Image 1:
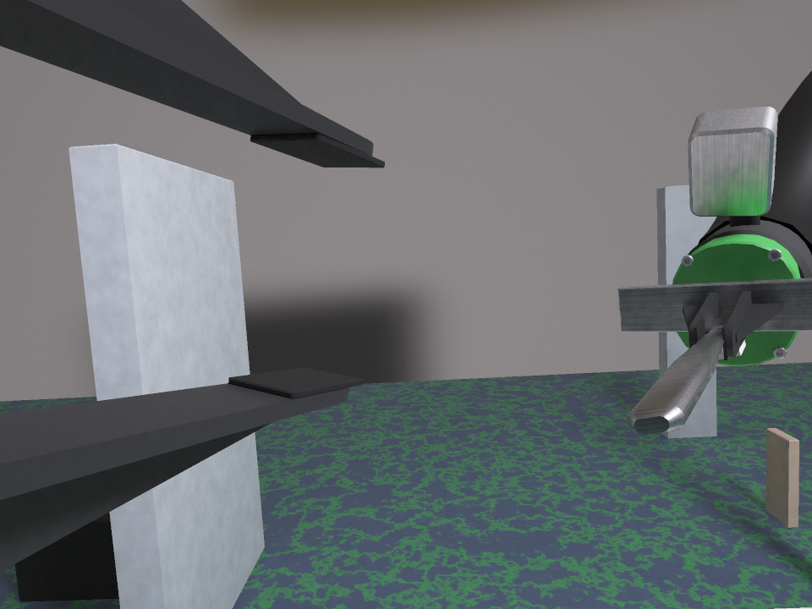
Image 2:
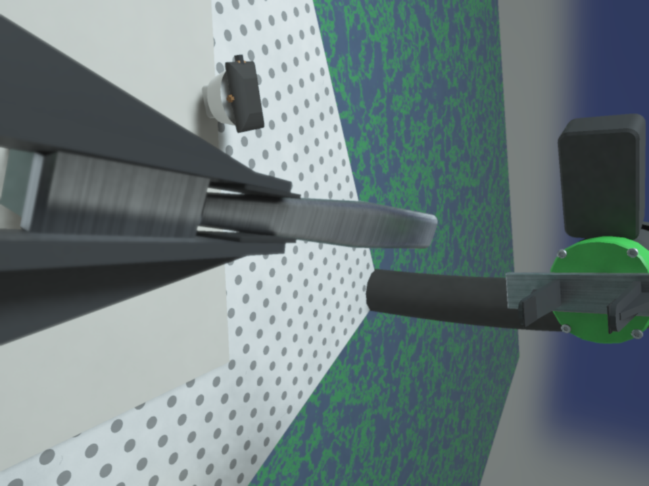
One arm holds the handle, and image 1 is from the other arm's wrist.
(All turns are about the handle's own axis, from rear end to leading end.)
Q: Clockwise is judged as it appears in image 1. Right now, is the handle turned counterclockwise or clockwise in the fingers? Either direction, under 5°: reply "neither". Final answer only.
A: Counterclockwise
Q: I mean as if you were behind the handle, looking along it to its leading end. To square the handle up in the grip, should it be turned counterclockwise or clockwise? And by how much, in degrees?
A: Counterclockwise, 13°
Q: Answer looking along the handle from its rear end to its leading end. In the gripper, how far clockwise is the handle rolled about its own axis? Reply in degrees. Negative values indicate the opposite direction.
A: 13
